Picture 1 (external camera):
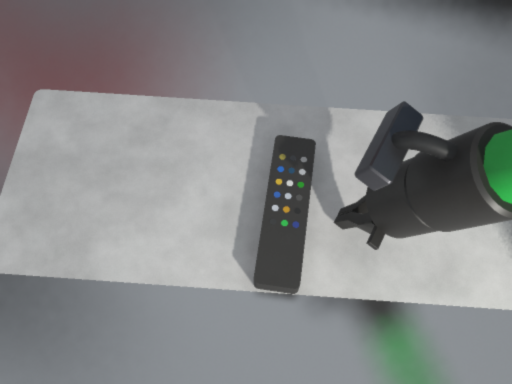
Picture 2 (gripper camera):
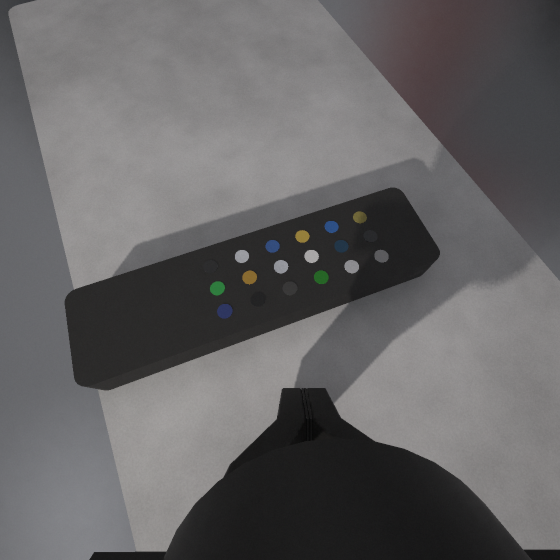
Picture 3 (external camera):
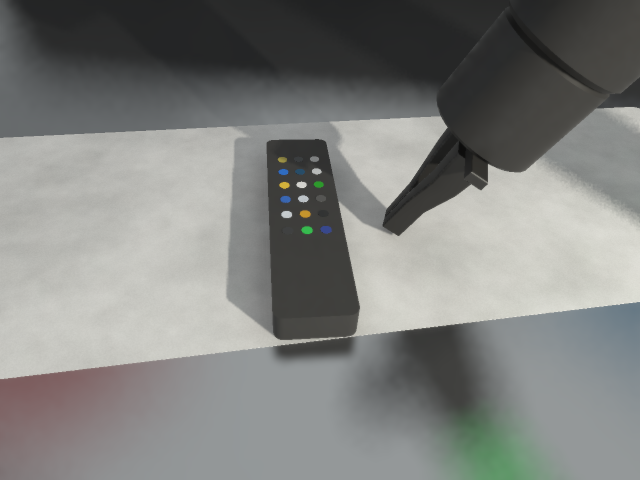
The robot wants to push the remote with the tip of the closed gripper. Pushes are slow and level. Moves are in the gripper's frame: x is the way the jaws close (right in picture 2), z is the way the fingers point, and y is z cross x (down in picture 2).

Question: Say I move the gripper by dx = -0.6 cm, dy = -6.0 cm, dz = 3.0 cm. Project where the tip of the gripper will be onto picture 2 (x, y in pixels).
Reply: [287, 267]

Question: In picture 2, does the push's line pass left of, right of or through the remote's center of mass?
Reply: Right of it

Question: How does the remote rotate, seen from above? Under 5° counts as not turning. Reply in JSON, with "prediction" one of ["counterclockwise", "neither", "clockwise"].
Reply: {"prediction": "counterclockwise"}

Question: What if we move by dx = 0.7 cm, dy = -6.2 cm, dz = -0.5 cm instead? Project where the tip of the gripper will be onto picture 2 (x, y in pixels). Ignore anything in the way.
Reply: [321, 263]

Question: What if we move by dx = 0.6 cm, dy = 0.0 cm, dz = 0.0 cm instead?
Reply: [317, 403]

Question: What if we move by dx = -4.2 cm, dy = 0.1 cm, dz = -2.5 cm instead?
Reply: [197, 434]

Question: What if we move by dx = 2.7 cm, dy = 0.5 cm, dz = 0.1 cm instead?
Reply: [364, 412]

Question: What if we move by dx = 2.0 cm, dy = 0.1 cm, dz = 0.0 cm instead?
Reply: [347, 405]
